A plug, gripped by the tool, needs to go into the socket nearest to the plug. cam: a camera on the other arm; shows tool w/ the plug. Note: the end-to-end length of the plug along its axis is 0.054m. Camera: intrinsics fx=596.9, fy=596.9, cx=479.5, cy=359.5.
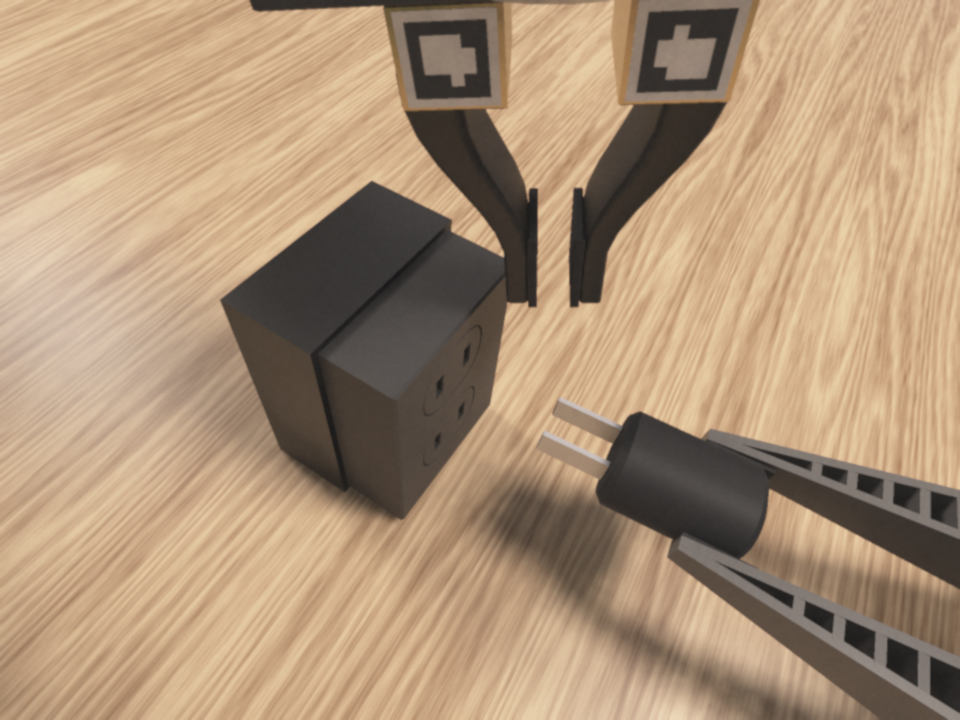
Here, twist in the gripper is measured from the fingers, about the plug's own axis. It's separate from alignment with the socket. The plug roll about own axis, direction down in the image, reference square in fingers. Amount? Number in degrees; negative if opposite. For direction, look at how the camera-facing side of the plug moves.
-9

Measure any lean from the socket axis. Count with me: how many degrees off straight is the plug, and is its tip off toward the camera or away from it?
7 degrees, toward the camera.

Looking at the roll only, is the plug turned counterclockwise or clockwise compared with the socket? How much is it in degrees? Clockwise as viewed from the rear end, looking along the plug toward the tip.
clockwise, 9 deg

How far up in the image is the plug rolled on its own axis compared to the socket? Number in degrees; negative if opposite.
9

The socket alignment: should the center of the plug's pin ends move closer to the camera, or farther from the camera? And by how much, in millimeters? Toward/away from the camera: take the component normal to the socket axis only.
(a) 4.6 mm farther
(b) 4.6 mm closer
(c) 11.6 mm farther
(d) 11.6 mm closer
b

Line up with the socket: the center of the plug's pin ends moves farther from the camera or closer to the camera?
closer

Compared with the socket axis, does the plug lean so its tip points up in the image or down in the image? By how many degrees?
down, 4 deg

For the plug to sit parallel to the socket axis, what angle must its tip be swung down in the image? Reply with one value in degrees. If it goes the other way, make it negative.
-4
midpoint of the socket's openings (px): (453, 370)
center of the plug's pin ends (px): (547, 422)
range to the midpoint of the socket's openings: 15.8 cm
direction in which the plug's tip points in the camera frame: [-0.90, -0.42, 0.15]

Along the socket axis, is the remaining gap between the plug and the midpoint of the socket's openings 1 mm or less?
no
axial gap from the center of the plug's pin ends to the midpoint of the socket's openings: 27.6 mm
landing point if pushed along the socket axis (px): (458, 371)
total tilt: 8 deg
